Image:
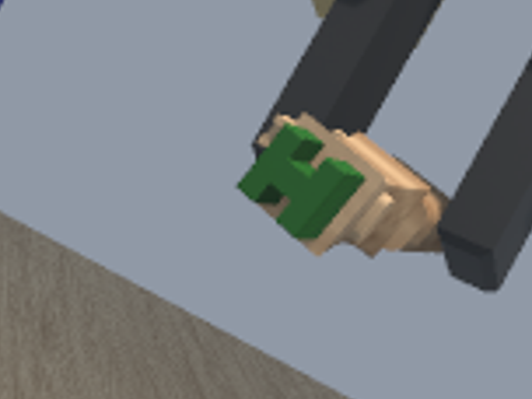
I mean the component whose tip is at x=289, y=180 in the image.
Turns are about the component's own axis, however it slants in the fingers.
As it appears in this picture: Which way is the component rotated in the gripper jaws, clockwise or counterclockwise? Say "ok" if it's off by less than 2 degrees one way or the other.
Clockwise
